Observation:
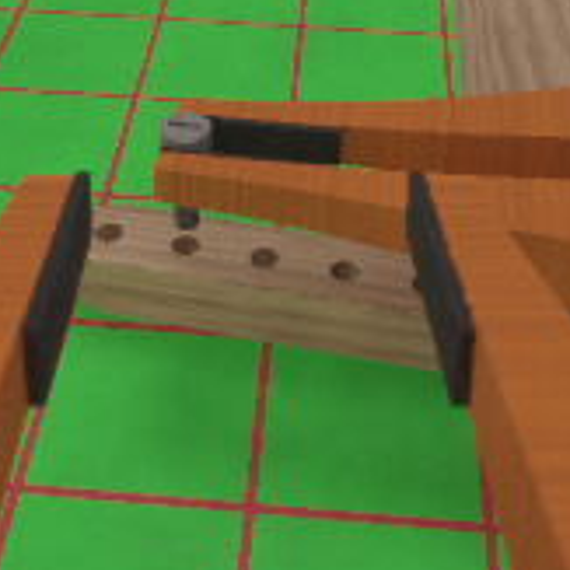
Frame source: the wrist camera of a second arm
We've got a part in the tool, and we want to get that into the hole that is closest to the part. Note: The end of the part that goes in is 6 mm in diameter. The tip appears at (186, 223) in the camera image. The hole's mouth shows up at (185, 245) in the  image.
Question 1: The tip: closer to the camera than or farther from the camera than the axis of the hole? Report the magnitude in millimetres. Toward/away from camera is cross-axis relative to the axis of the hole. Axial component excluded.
4.3 mm closer
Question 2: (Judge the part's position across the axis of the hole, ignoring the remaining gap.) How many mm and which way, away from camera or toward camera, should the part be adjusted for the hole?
4.3 mm away from the camera.
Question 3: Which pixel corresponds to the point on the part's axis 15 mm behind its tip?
(185, 171)
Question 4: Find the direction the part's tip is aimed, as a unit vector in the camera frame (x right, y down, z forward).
[-0.02, 0.83, 0.55]
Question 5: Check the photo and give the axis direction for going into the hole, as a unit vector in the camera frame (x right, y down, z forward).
[-0.02, 0.83, 0.55]
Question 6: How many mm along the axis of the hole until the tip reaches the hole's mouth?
10.3 mm
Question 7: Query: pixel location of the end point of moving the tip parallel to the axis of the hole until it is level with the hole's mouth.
(187, 257)
